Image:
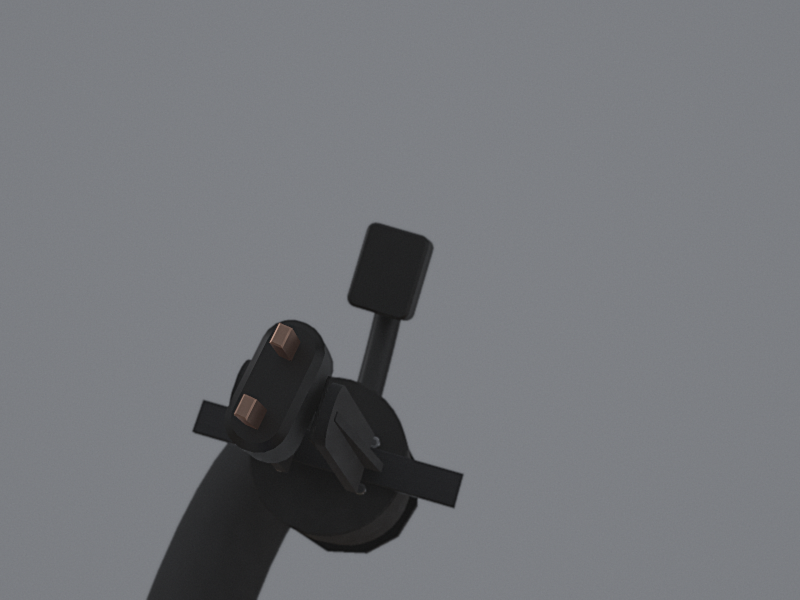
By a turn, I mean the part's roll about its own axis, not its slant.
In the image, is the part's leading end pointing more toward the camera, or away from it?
Toward

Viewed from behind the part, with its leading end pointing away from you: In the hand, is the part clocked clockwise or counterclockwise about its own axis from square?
Counterclockwise

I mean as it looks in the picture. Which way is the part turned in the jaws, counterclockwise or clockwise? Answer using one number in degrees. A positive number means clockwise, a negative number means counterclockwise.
8.2

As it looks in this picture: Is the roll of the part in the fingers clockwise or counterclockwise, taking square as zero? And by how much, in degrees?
Clockwise, 8.2 deg
